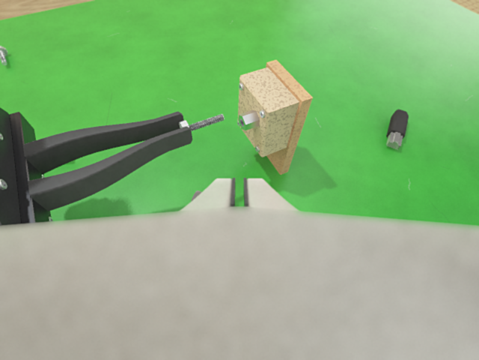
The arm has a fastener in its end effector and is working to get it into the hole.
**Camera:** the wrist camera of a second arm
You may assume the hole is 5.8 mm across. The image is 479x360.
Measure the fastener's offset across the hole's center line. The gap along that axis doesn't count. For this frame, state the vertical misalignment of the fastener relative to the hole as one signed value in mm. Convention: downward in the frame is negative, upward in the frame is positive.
+8.1 mm
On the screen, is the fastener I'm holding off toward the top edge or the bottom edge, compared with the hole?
top
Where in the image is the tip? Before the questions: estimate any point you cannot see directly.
(222, 117)
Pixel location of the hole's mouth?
(241, 122)
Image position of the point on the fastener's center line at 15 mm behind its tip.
(203, 123)
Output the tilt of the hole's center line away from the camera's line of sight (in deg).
68.9
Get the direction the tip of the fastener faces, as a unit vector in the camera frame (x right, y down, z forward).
[0.88, -0.37, 0.28]
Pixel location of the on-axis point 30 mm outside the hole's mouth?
(204, 136)
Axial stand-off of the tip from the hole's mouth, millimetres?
13.0 mm
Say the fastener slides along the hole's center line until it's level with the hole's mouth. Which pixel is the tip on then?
(239, 111)
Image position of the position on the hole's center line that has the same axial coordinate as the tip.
(225, 128)
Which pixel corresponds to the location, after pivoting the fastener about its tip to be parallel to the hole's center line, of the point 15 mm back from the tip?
(203, 123)
